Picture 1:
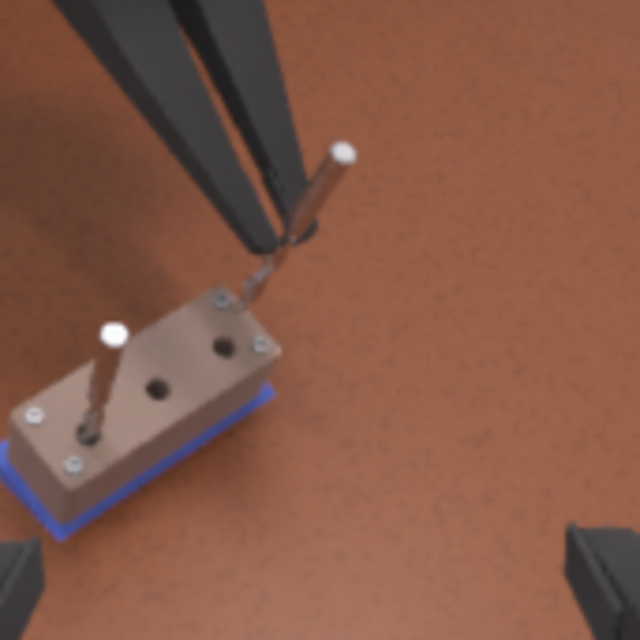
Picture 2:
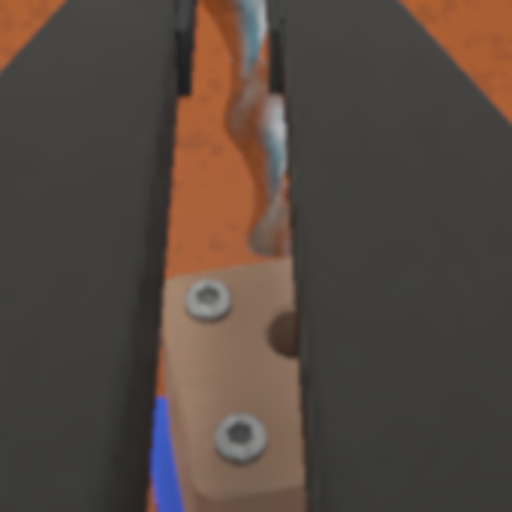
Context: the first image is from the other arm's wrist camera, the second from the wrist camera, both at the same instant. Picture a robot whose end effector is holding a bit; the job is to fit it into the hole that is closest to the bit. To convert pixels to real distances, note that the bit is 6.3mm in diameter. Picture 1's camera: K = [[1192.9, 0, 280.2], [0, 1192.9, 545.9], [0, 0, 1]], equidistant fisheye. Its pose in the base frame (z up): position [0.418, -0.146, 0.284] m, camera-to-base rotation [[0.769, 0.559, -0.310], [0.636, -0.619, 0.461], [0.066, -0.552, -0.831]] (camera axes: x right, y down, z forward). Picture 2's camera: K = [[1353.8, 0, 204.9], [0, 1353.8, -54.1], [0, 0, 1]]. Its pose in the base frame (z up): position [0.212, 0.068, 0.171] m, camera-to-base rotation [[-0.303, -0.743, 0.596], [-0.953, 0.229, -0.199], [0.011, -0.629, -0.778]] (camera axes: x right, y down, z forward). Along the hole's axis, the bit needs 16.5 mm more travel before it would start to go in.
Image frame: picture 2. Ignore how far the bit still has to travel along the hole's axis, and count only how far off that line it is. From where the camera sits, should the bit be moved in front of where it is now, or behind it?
behind
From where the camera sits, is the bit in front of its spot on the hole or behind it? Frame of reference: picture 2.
in front
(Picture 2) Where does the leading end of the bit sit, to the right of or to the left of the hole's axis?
Left
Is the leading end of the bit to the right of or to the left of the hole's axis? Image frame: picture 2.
Left
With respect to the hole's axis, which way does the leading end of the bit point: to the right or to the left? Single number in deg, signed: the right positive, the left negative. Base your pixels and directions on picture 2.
7
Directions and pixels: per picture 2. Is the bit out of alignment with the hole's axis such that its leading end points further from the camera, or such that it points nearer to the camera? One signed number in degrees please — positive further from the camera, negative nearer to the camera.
-2
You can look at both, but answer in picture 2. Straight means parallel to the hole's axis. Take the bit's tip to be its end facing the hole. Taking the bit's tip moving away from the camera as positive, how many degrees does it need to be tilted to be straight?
2°
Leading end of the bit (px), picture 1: (239, 308)
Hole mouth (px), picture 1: (224, 347)
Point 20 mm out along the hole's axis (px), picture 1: (240, 311)
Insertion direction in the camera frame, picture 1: [-0.25, 0.35, 0.90]
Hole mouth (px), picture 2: (297, 331)
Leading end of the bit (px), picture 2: (277, 247)
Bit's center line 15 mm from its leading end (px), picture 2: (257, 134)
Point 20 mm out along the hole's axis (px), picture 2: (297, 202)
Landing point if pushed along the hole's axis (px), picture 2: (279, 352)
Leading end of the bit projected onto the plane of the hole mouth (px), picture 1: (226, 337)
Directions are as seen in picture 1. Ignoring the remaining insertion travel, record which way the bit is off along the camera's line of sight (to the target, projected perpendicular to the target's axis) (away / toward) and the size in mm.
Away, 3.4 mm
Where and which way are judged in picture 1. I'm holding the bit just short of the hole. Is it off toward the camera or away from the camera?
It's off away from the camera.
